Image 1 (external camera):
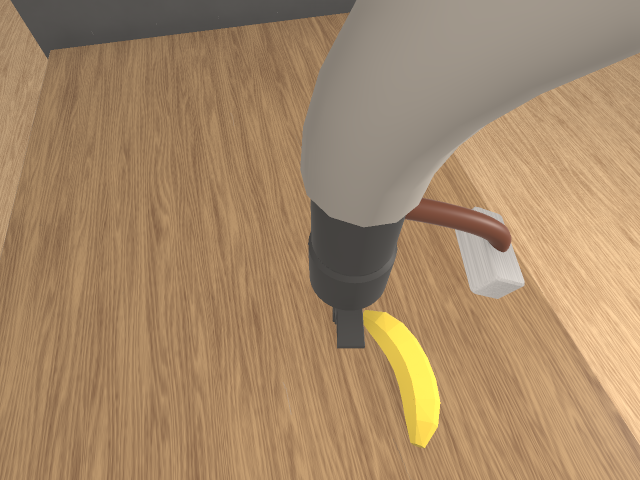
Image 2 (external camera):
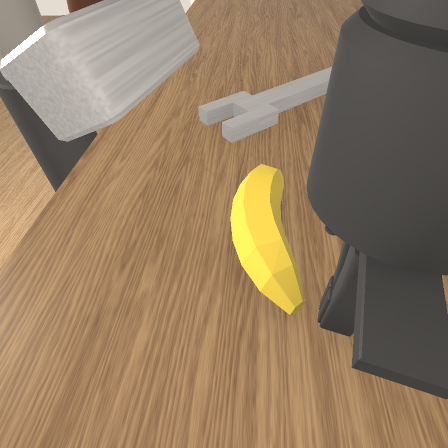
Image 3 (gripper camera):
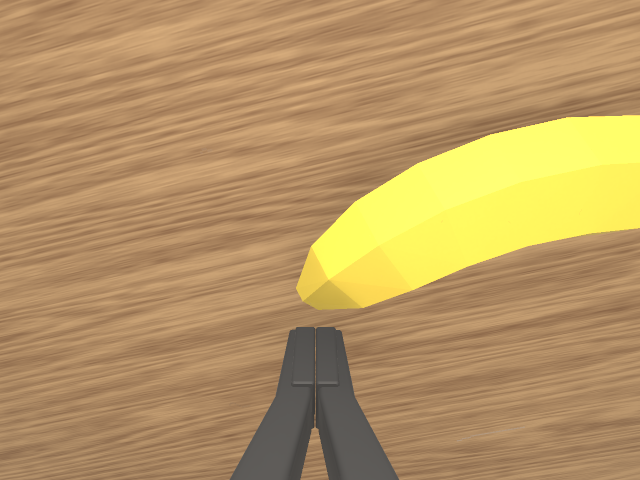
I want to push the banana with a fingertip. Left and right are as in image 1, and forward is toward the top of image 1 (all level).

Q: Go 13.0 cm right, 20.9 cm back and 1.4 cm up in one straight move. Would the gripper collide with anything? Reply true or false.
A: true
